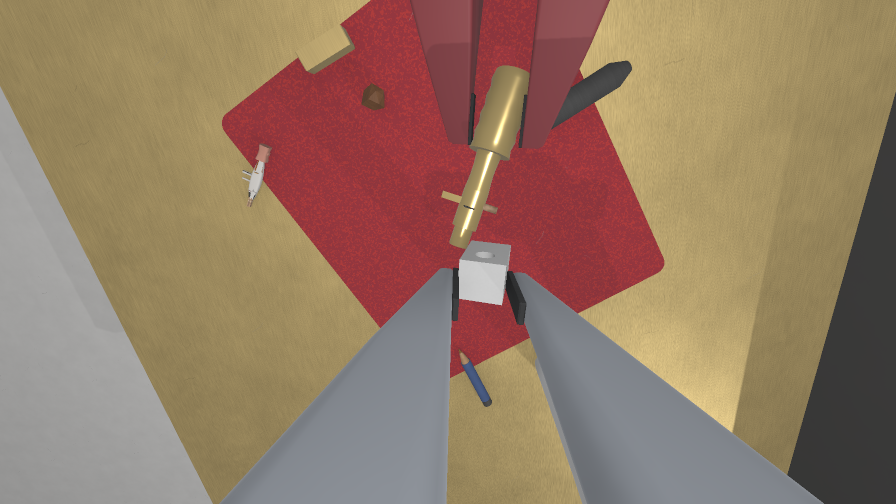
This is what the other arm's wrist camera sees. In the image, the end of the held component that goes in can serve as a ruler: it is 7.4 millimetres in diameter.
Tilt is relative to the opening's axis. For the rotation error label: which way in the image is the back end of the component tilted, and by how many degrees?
Right, 15°
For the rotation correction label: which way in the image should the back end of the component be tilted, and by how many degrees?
Left, 15°
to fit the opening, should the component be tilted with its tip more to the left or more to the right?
right
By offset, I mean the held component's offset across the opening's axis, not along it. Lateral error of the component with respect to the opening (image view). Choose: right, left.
Left
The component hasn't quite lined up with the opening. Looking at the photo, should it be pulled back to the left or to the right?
It should be pulled back to the right.
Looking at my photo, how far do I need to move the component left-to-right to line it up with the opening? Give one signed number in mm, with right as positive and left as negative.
+10.9 mm
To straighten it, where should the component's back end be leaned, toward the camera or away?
It should be leaned toward the camera.
